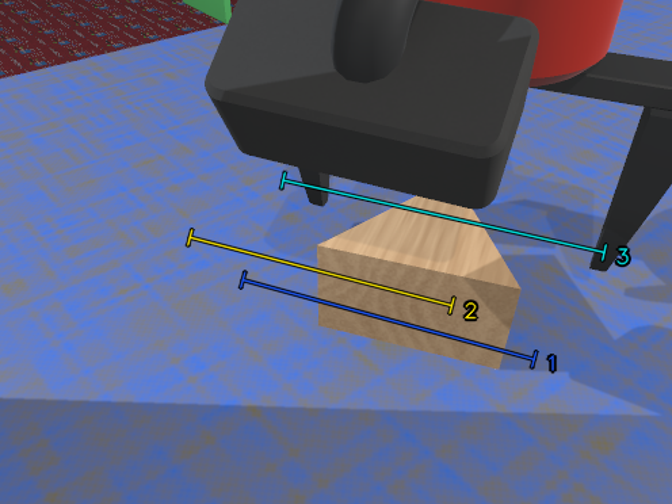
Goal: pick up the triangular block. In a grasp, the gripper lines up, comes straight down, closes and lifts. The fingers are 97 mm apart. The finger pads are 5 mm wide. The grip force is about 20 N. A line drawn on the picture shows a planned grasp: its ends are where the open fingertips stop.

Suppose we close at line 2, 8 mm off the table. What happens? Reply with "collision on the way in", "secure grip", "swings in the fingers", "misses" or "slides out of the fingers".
collision on the way in
